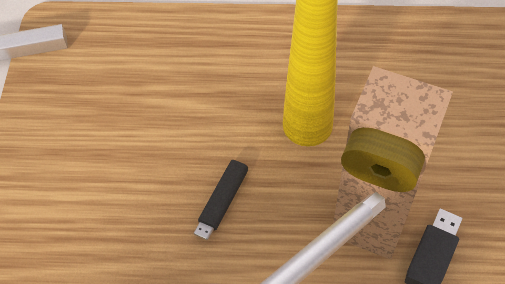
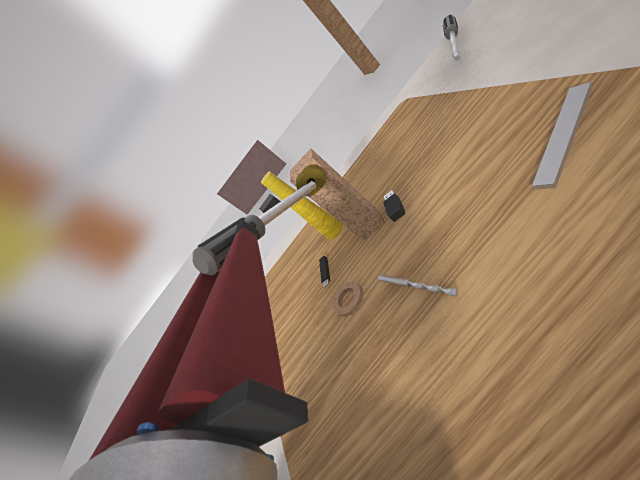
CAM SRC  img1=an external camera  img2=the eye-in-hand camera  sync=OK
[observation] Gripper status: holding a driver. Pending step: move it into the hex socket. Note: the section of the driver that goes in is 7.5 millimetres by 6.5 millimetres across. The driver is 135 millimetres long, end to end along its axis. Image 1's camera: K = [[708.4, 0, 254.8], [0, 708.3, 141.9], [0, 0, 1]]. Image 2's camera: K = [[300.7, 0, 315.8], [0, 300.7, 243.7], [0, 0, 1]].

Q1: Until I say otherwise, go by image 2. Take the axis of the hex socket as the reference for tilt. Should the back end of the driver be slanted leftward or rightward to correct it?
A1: It should be slanted rightward.
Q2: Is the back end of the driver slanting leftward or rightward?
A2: It slants leftward.
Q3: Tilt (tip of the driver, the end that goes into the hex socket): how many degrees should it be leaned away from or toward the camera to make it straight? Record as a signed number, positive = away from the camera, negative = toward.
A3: -10°
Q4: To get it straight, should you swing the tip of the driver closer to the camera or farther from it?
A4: closer
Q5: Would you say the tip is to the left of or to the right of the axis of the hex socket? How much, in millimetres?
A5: 1.2 mm right
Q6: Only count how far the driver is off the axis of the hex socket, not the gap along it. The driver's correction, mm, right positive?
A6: -1.2 mm
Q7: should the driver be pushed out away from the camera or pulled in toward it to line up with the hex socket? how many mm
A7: pushed out away from the camera, 3.2 mm
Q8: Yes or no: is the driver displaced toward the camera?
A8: Yes
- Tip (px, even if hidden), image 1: (377, 200)
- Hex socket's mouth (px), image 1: (380, 171)
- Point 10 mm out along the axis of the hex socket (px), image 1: (371, 193)
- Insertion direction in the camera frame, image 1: [0.40, -0.79, 0.47]
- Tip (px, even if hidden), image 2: (313, 185)
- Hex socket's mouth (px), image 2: (311, 182)
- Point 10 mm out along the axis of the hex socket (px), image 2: (311, 187)
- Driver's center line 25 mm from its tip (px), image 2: (299, 194)
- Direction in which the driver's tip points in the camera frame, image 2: [0.44, -0.47, 0.76]
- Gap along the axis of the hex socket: 12.9 mm
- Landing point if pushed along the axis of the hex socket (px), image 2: (312, 178)
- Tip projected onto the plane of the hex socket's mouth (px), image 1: (388, 172)
